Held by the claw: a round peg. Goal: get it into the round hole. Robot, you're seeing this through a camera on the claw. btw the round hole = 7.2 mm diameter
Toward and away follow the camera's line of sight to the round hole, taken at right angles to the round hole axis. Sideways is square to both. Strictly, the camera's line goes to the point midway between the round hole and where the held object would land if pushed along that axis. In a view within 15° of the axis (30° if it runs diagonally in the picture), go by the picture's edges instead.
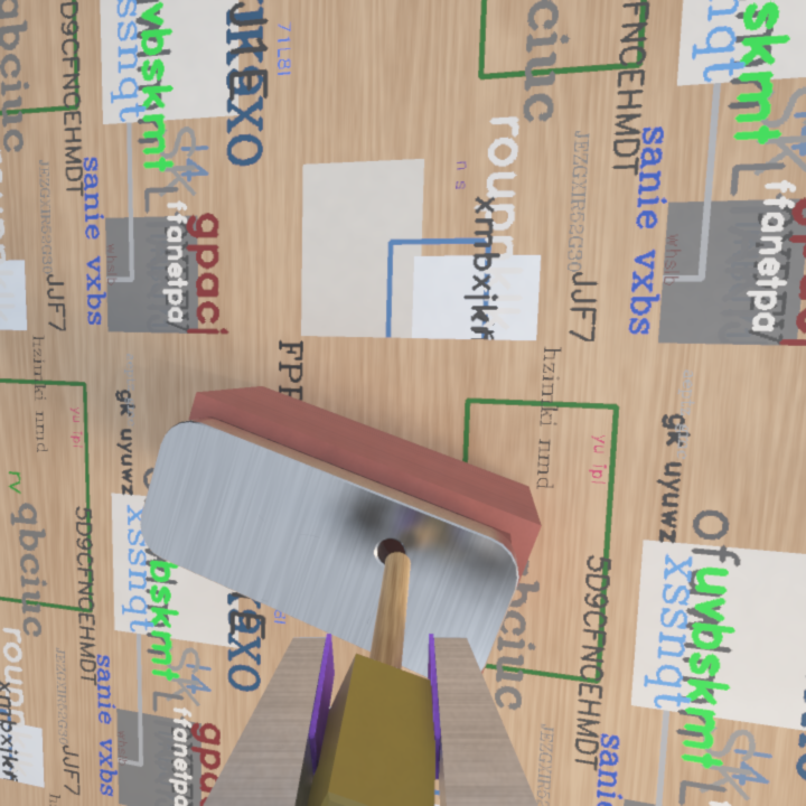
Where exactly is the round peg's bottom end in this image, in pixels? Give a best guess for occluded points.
(398,561)
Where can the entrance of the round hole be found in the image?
(390,553)
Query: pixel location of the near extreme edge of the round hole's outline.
(396,540)
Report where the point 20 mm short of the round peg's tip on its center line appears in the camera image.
(389,627)
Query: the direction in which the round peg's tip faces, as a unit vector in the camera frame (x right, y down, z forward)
[0.07, -0.31, 0.95]
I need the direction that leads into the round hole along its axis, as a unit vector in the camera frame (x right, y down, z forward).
[0.18, -0.08, 0.98]
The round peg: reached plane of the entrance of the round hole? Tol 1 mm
No
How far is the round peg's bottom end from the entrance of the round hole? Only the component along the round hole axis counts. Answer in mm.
6.8 mm
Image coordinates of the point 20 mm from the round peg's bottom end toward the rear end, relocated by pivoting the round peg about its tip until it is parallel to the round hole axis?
(378,604)
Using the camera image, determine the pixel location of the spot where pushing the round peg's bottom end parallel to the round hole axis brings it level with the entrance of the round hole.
(403,550)
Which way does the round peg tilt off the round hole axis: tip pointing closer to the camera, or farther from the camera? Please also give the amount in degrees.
10° closer
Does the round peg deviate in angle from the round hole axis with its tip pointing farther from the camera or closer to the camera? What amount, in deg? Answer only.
10° closer
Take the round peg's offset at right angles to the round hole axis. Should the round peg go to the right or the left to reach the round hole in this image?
The left
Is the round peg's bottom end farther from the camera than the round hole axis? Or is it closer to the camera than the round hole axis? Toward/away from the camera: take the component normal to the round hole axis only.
Closer
